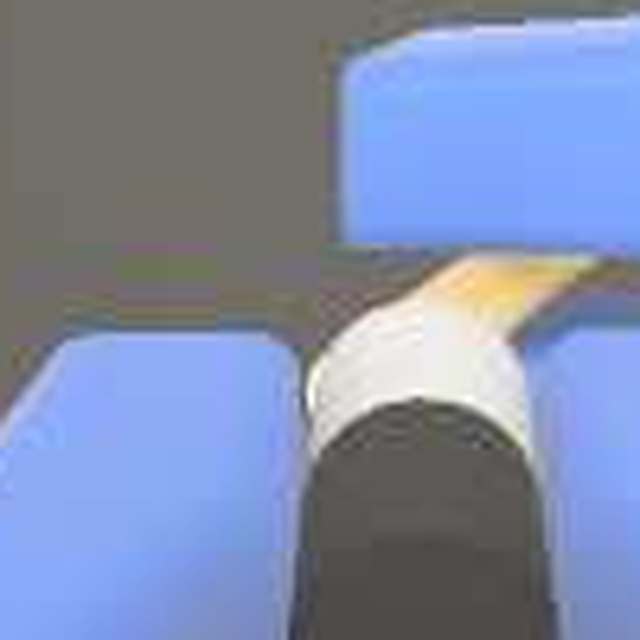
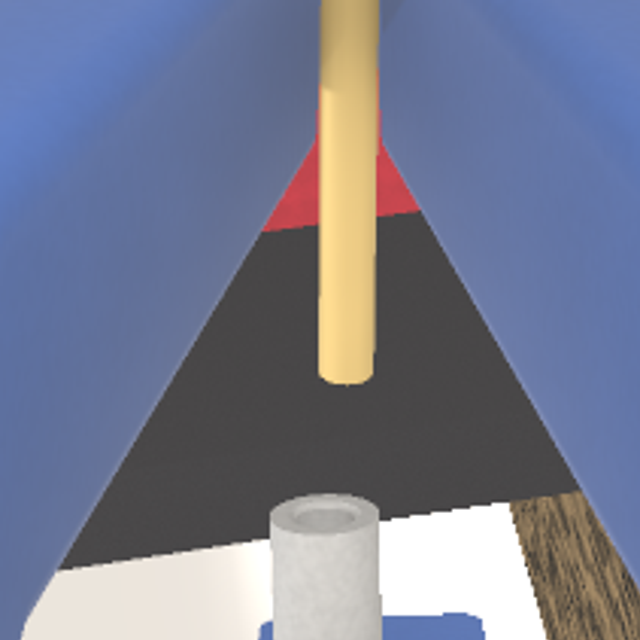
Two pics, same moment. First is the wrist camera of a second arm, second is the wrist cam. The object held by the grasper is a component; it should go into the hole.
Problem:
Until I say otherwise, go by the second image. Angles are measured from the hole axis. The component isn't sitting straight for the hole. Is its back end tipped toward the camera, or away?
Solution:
Toward
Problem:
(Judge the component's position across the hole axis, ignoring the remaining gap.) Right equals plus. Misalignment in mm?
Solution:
2 mm
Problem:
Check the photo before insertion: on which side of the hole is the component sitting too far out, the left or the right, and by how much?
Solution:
The right, 2 mm
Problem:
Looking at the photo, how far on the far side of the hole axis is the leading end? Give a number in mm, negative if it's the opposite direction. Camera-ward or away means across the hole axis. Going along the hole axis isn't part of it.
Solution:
3
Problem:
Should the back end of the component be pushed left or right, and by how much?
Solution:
Left, 2°
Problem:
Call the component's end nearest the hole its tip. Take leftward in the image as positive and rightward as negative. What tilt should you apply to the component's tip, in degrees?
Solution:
-2°
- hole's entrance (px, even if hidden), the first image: [420, 407]
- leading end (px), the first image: [356, 395]
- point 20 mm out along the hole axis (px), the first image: [419, 309]
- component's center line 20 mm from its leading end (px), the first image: [452, 321]
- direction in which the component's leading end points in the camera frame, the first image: [-0.20, 0.27, -0.94]
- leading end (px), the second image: [346, 370]
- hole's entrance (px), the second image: [324, 514]
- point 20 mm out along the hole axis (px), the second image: [317, 277]
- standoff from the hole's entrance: 11 mm
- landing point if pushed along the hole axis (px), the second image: [349, 500]
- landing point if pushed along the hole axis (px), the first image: [352, 456]
